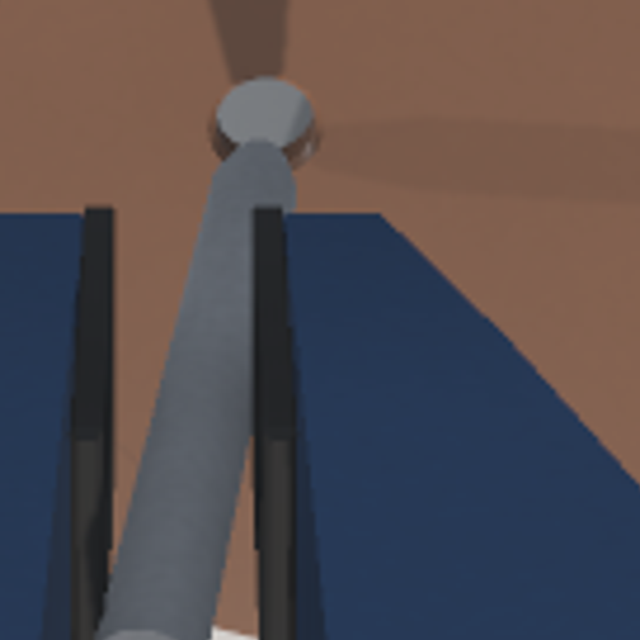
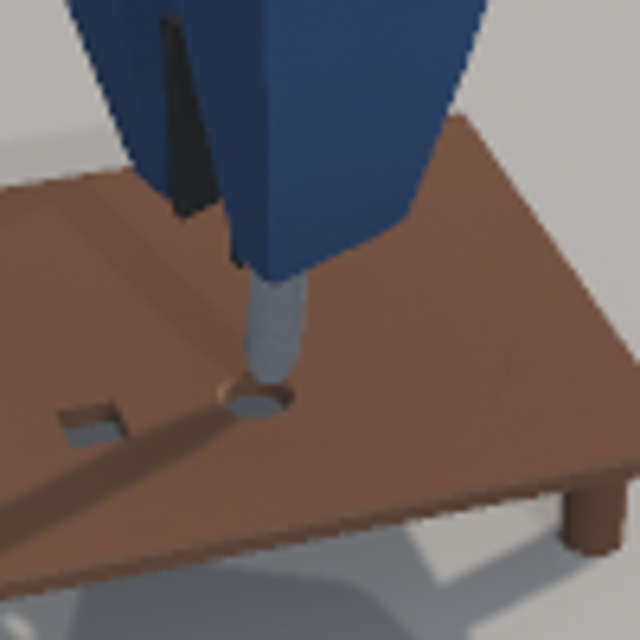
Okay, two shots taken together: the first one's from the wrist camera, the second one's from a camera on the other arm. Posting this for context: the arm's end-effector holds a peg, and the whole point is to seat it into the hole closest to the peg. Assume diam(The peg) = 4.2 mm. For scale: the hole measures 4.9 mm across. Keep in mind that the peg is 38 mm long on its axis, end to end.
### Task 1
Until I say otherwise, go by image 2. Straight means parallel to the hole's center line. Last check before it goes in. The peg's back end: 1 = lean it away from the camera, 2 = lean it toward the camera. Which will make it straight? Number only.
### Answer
1

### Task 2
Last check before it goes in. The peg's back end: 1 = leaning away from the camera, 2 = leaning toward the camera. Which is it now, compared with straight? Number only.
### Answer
2

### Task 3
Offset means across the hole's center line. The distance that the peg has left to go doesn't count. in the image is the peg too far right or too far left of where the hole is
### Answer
too far right

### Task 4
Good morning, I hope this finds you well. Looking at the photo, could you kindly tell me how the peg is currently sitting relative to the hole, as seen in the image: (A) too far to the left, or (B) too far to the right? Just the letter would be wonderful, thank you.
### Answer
B

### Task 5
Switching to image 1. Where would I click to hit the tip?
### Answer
(259, 164)

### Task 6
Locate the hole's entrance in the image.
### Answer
(265, 127)

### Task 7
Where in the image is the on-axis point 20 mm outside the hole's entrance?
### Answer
(277, 375)

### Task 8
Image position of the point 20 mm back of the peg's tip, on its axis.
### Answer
(206, 401)

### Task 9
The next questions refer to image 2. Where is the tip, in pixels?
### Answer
(269, 372)

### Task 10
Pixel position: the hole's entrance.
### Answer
(256, 395)

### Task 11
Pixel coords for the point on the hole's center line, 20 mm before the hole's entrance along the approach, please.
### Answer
(263, 173)

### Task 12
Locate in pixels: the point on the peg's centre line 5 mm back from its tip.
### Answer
(274, 324)

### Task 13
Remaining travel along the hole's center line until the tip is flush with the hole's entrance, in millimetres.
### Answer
1.9 mm

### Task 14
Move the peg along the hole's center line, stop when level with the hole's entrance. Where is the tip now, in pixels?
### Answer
(268, 393)

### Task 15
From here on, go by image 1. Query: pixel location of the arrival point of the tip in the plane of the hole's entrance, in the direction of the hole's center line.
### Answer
(259, 143)

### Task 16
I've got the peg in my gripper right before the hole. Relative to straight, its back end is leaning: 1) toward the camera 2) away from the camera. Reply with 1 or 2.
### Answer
1
